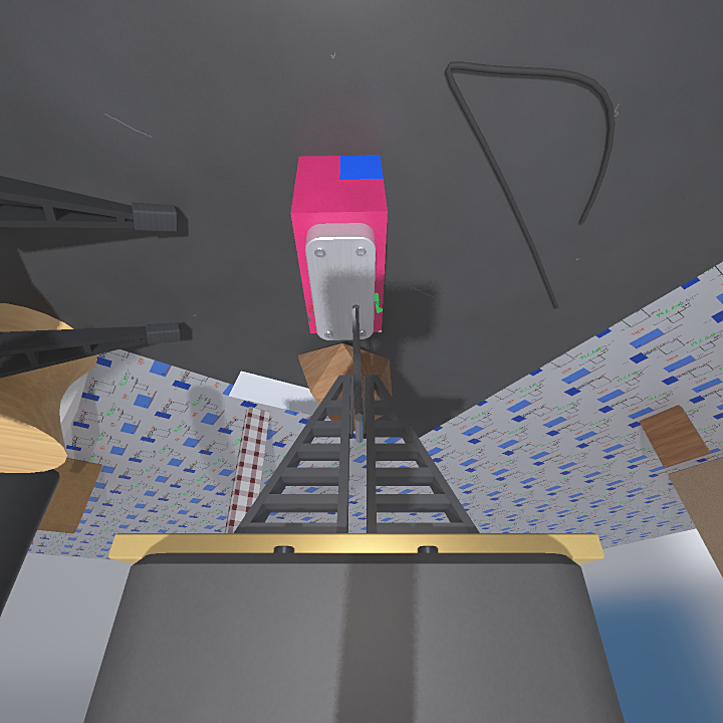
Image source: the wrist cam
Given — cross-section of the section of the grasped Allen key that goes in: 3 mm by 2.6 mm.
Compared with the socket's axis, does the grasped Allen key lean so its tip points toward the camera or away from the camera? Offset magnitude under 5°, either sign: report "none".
none
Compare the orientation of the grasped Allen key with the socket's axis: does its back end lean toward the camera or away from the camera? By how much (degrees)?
4° away
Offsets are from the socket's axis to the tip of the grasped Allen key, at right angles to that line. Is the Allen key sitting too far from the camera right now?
No
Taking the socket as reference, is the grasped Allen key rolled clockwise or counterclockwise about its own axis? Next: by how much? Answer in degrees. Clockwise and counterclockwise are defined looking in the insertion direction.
Can't tell exactly from this view: somewhere between 33° clockwise and 13° counterclockwise. A closer look or another angle would help.
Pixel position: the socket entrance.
x=355, y=307
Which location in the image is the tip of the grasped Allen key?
x=355, y=309
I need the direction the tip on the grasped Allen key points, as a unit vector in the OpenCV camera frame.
[-0.04, -0.82, 0.57]
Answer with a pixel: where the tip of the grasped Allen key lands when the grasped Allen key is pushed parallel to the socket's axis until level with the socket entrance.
x=354, y=293
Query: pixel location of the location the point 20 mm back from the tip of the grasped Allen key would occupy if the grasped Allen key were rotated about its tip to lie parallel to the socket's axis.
x=356, y=348
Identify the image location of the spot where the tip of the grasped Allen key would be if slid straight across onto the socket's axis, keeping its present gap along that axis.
x=356, y=323
